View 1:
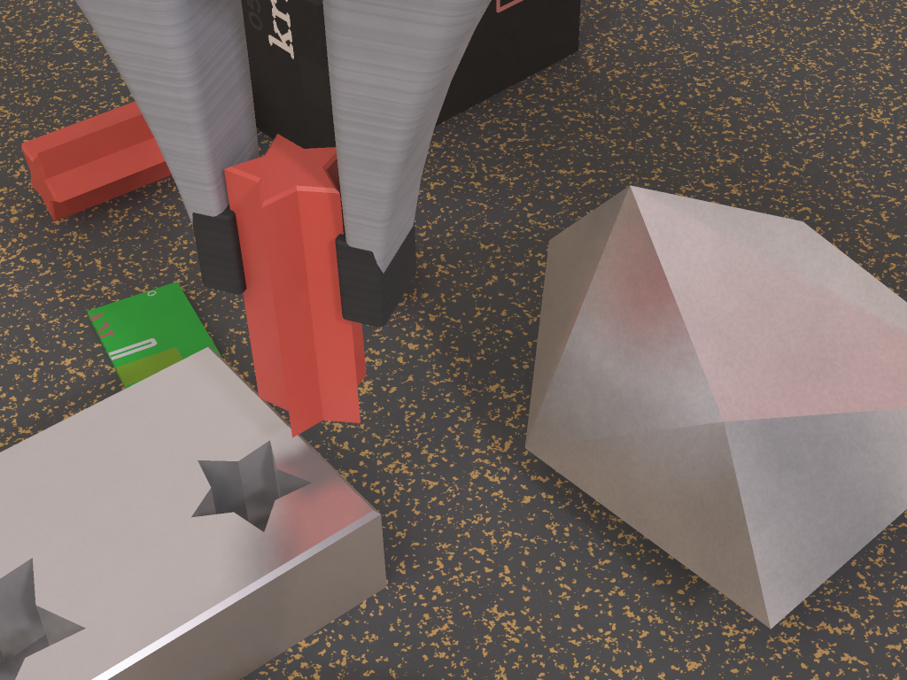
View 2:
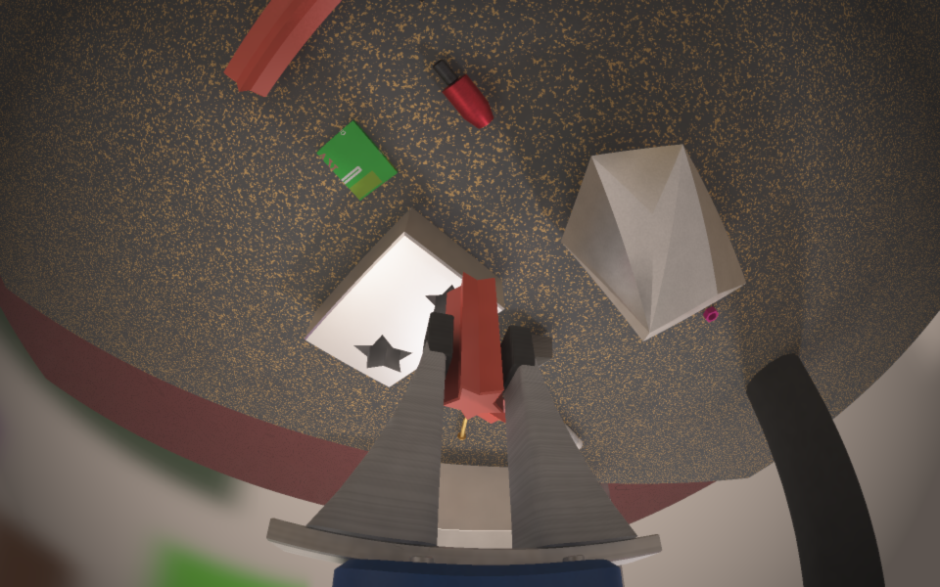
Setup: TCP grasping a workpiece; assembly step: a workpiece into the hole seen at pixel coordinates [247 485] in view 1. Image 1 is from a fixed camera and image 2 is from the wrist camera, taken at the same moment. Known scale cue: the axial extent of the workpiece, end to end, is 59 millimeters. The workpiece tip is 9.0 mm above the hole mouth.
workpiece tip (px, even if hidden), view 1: (316, 400)
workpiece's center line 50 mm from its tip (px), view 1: (294, 206)
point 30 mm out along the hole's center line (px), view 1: (228, 379)
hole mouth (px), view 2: (449, 304)
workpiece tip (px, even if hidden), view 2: (473, 290)
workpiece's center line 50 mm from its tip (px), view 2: (474, 383)
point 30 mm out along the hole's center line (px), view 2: (446, 350)
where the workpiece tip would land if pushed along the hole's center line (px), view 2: (473, 277)
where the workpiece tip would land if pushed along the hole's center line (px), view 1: (320, 430)
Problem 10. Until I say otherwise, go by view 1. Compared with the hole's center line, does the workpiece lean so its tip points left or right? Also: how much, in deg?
0°
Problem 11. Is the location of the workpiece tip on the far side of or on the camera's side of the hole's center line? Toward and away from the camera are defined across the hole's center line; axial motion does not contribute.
far side
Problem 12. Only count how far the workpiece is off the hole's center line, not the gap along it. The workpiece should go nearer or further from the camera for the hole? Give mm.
Nearer, 12.4 mm.
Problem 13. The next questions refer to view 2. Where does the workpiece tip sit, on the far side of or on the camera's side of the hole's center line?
camera's side
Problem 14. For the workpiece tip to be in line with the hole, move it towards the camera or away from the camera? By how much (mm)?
away, 17.2 mm
